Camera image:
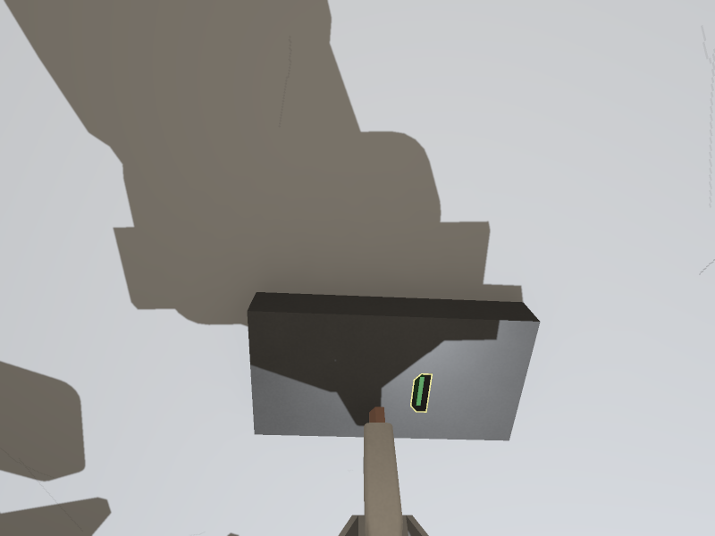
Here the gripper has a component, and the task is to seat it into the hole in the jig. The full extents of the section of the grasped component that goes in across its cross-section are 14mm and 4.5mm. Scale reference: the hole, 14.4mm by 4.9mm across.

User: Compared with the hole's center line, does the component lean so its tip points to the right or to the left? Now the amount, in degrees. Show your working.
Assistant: Tip at [376, 423]
30 mm back along its center line: [381, 514]
If it were straight, that would be at [384, 514]
The difference has a component of 2.5 px to the left
At about 4.07 px/mm, that's 2.5 / 4.07 = 0.6 mm
Its back end leans asin(0.6 / 30) = 1° that way, so its tip points to the right
Final answer: right, 1°
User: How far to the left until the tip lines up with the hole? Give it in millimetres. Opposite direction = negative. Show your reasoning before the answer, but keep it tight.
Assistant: Tip at [376, 423], hole at [420, 393]
Gap along the axis ≈ 3.4 mm
Pushed straight in, it lands at [375, 416]
Its miss has a component of 48.2 px to the left
Scale that way ≈ 3.14 px/mm
Offset = 48.2 / 3.14 = 15.4 mm
Final answer: -15.4
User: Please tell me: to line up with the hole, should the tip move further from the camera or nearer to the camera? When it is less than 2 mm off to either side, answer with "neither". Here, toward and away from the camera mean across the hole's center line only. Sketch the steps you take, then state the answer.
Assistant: Tip at [376, 423], hole at [420, 393]
Gap along the axis ≈ 3.4 mm
Pushed straight in, it lands at [375, 416]
Its miss has a component of 16.1 px further from the camera
Scale that way ≈ 2.48 px/mm
Offset = 16.1 / 2.48 = 6.5 mm
Final answer: nearer
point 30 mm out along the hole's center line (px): [441, 475]
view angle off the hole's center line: 41°
